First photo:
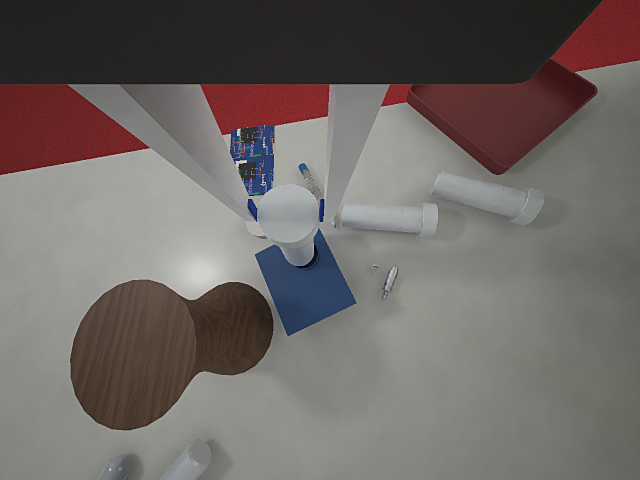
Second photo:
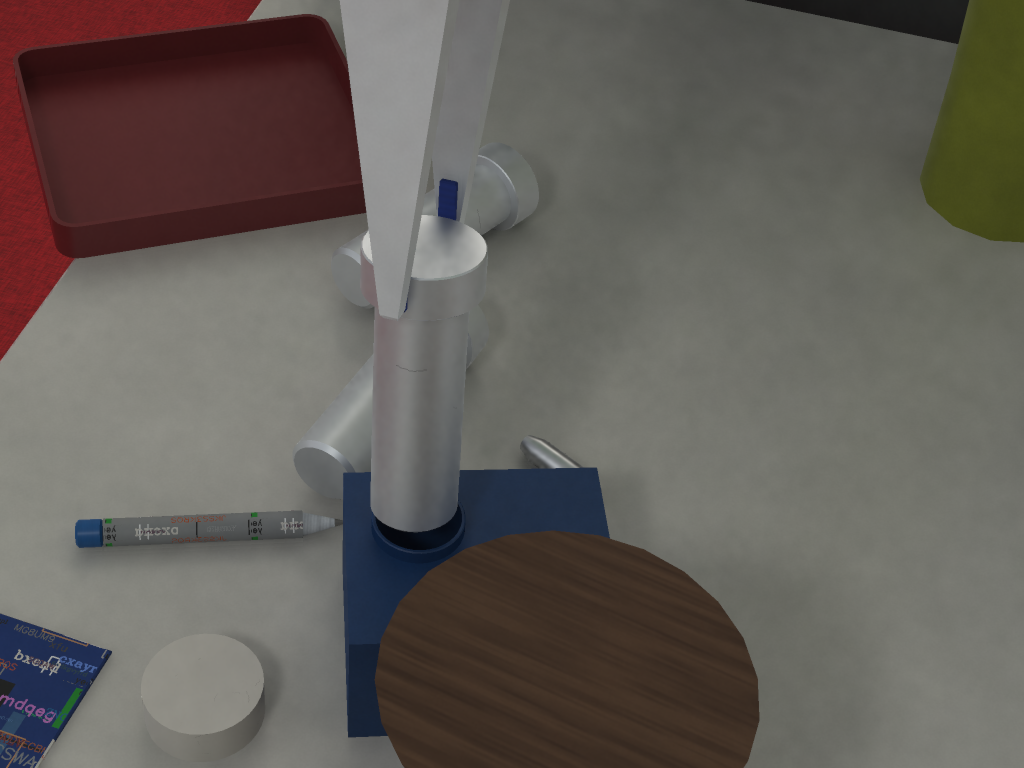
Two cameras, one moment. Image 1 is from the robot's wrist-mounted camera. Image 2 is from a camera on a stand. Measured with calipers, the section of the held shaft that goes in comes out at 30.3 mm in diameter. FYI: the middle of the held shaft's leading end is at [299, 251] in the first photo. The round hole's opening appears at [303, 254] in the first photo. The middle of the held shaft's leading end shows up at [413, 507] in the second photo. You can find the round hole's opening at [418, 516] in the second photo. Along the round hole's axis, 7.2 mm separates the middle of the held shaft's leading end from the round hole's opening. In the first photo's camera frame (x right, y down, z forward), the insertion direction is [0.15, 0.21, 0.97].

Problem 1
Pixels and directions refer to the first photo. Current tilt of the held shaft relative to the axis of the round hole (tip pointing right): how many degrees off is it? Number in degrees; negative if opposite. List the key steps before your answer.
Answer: Tip at [299, 251]
50 mm back along its center line: [295, 237]
If it were straight, that would be at [286, 241]
The difference has a component of 8.9 px right
At about 1.17 px/mm, that's 8.9 / 1.17 = 7.6 mm
Its tail end leans asin(7.6 / 50) = 9° that way, so its tip points left
=> -9

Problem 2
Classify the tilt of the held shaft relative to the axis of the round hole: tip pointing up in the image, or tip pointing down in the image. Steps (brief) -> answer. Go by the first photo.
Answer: Tip at [299, 251]
50 mm back along its center line: [295, 237]
If it were straight, that would be at [286, 241]
The difference has a component of 3.8 px up in the image
At about 1.17 px/mm, that's 3.8 / 1.17 = 3.2 mm
Its tail end leans asin(3.2 / 50) = 4° that way, so its tip points down in the image
=> Down

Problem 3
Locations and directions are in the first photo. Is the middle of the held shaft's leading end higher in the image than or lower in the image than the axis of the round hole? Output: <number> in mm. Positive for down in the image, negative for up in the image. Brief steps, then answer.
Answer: Tip at [299, 251], round hole at [303, 254]
Gap along the axis ≈ 7.2 mm
Pushed straight in, it lands at [300, 253]
Its miss has a component of 1.0 px up in the image
Scale that way ≈ 0.94 px/mm
Offset = 1.0 / 0.94 = 1.1 mm
=> -1.1
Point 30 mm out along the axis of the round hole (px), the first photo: [296, 248]
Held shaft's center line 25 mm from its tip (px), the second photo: [416, 450]
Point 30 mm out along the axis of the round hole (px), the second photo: [422, 458]
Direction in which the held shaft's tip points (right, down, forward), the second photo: [-0.07, 0.82, 0.57]
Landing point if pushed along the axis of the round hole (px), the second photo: [413, 521]

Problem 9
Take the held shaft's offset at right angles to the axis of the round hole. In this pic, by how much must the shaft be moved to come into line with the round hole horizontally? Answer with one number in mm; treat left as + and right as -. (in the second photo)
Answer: -1.9 mm

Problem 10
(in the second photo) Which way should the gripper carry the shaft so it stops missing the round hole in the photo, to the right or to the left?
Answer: It should carry it to the right.
